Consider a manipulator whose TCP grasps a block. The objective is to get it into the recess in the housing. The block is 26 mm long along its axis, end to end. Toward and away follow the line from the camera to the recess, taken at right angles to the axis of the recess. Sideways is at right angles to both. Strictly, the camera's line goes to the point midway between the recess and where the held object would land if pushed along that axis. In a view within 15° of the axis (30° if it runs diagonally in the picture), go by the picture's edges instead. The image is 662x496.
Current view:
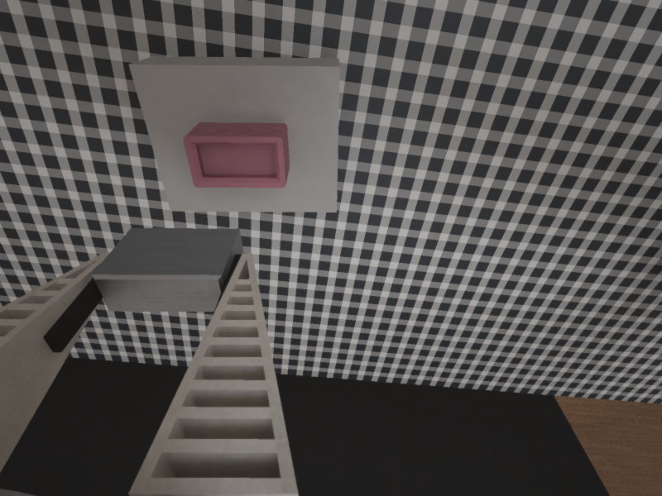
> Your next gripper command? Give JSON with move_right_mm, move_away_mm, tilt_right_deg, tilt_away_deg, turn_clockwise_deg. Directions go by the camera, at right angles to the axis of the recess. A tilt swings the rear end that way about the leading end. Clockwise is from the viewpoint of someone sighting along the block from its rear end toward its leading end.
{"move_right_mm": 0.1, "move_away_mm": 0.2, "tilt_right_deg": 0, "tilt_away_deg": 0, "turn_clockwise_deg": 0}
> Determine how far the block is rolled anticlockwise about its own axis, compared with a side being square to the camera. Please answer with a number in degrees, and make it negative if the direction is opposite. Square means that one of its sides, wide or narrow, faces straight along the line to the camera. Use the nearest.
33.7
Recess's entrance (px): [236, 163]
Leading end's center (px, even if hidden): [190, 244]
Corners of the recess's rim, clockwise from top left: [194, 146], [273, 146], [276, 179], [201, 179]
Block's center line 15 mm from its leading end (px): [175, 272]
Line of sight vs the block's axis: 40.0 degrees
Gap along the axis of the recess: 7.24 cm
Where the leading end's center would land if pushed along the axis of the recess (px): [236, 162]
